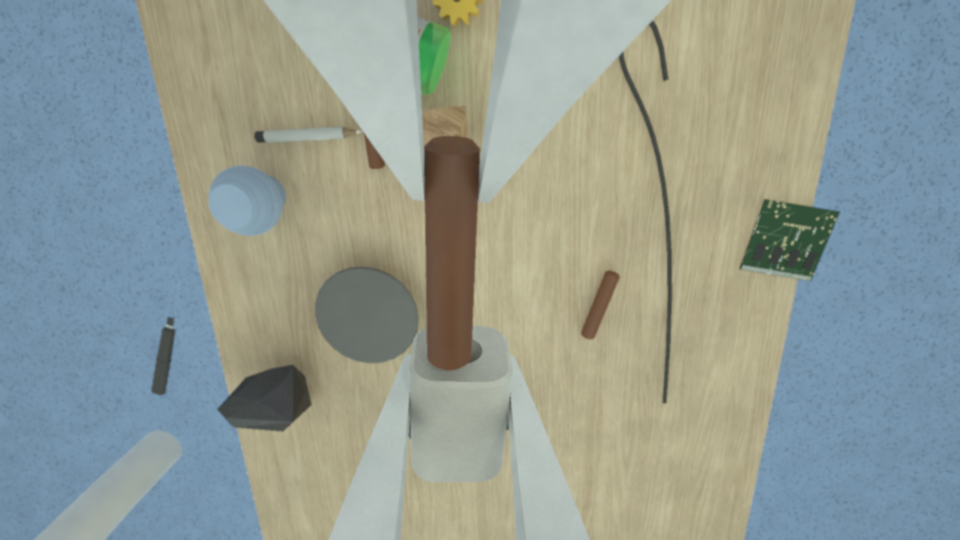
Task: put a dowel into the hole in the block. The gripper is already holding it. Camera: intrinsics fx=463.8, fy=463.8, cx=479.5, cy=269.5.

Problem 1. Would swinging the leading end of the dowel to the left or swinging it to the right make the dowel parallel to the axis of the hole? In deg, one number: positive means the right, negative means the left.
-1

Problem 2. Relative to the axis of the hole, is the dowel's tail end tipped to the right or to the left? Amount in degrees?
1° left

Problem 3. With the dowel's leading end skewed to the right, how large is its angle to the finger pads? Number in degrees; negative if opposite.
+1

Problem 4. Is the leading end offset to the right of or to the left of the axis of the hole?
Left

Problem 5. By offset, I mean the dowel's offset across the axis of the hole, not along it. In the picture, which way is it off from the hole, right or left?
left

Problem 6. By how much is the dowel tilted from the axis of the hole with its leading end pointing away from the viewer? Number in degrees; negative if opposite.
0

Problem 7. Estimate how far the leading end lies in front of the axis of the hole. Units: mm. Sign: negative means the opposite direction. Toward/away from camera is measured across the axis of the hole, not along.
+7.5

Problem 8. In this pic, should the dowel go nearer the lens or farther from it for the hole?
Farther

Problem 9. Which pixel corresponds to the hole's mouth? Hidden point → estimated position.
(460, 349)

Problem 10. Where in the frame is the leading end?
(449, 359)

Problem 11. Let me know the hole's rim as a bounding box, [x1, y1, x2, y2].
[438, 336, 482, 364]

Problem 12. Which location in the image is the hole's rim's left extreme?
(438, 349)

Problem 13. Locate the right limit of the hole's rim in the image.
(482, 350)

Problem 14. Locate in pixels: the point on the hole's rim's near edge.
(460, 364)

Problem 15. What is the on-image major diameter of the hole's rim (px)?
44

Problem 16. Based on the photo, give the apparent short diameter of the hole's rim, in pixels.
27

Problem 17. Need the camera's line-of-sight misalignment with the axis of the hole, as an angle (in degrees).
52

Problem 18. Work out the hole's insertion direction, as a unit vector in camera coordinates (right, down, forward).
[-0.05, 0.88, 0.47]

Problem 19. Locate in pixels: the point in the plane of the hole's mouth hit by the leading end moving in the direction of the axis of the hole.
(449, 365)

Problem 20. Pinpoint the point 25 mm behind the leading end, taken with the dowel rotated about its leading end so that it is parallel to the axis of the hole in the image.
(451, 286)
